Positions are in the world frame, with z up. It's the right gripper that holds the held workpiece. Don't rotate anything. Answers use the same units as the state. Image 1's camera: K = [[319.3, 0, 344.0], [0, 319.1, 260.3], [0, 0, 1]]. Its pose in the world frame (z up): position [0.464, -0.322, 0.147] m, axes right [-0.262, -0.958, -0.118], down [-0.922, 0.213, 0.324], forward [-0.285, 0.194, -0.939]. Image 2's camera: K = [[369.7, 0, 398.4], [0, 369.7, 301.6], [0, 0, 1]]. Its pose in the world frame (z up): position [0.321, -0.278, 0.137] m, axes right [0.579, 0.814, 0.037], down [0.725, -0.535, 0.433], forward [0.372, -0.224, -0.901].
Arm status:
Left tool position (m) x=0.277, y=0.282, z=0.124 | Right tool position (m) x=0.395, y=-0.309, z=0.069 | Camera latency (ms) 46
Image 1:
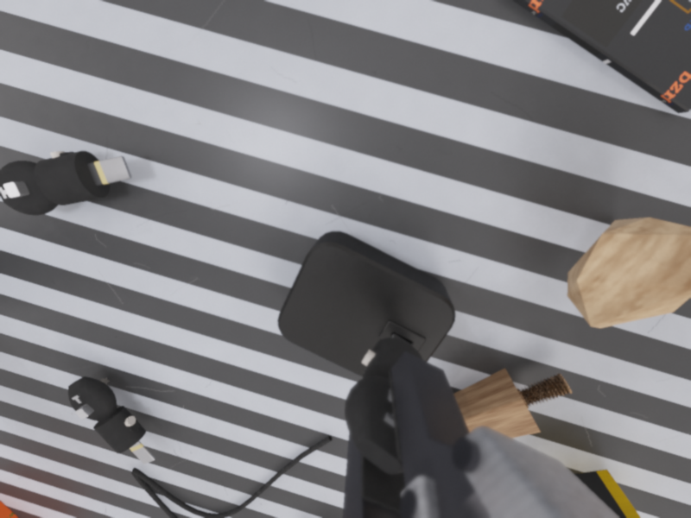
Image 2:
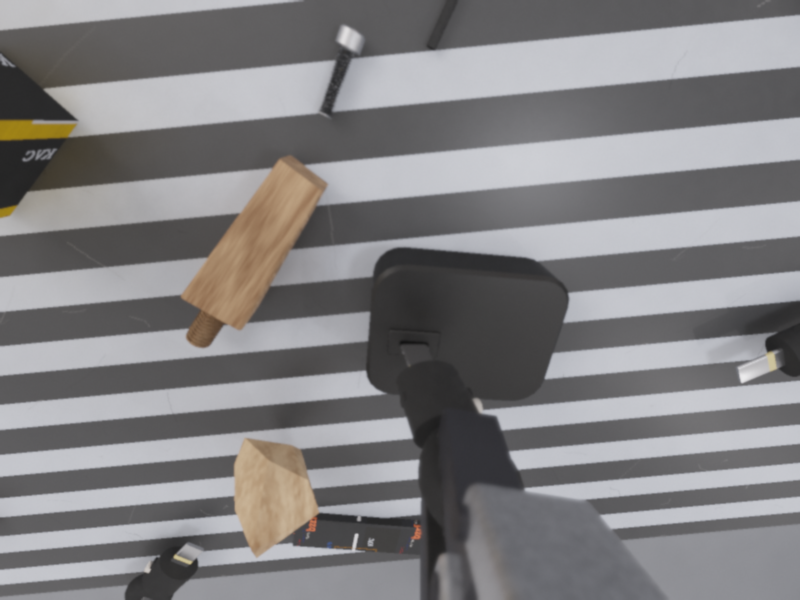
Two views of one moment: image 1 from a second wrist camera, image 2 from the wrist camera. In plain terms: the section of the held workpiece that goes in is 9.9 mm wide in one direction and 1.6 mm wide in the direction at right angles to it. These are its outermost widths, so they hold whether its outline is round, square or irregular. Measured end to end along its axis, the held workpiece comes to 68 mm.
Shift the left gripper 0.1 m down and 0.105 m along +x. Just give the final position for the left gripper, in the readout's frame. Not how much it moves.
x=0.382, y=0.282, z=0.024

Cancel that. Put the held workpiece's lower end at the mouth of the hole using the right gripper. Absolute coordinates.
x=0.395, y=-0.309, z=0.068
